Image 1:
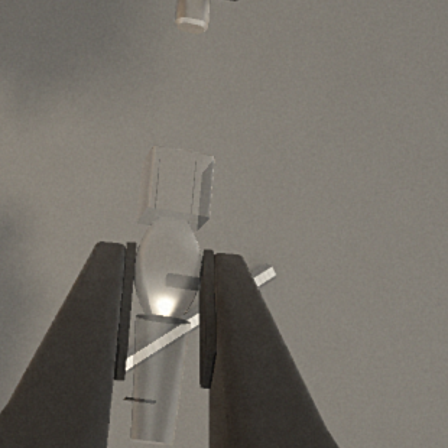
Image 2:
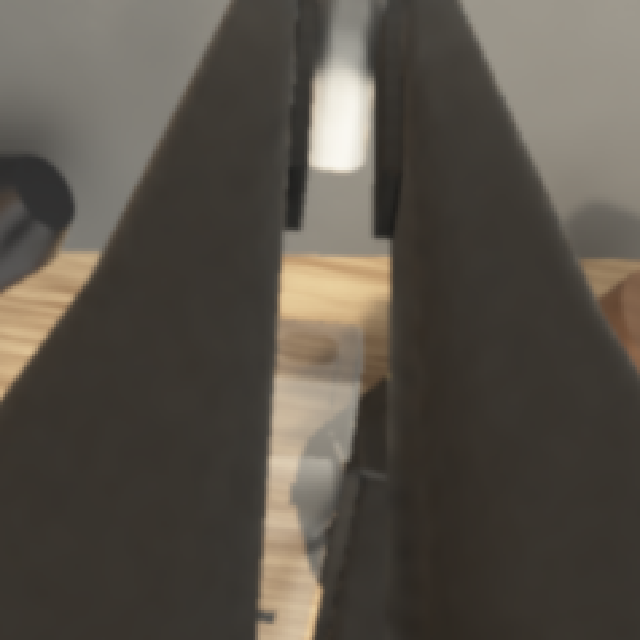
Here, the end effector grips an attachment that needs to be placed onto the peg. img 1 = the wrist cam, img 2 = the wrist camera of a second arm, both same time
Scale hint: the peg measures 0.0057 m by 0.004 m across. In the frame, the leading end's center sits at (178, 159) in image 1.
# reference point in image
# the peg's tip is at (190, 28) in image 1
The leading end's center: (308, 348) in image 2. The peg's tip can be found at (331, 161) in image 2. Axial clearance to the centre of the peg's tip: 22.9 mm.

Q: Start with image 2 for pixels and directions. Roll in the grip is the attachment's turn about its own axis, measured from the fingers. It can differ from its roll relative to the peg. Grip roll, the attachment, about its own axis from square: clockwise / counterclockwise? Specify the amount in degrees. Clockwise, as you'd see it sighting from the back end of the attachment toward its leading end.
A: Clockwise, 10°
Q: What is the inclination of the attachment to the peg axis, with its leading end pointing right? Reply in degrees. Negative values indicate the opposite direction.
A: 0
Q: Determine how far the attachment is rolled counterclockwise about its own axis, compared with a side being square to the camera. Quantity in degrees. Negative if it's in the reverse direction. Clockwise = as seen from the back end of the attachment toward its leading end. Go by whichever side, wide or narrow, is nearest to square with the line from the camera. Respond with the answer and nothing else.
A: -3
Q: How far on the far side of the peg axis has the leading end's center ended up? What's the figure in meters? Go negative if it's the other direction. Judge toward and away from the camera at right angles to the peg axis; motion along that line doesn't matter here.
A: +0.0014
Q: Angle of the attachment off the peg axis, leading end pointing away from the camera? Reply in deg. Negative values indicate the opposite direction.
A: -2
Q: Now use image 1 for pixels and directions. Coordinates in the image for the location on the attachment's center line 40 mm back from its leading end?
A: (155, 403)
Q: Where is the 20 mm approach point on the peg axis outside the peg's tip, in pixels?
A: (181, 139)
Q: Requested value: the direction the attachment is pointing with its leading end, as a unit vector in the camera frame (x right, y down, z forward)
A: [0.09, -0.97, 0.21]
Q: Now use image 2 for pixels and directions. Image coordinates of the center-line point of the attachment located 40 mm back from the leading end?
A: (274, 618)
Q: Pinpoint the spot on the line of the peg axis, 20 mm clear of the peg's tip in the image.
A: (311, 335)
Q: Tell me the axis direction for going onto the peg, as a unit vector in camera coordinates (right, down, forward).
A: [0.08, -0.81, -0.58]
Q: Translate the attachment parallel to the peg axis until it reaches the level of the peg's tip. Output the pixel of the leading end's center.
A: (332, 152)
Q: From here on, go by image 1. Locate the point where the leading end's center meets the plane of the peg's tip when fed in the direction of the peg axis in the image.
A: (188, 32)
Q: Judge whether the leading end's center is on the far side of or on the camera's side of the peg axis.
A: Far side
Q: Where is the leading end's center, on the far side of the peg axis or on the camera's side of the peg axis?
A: Far side
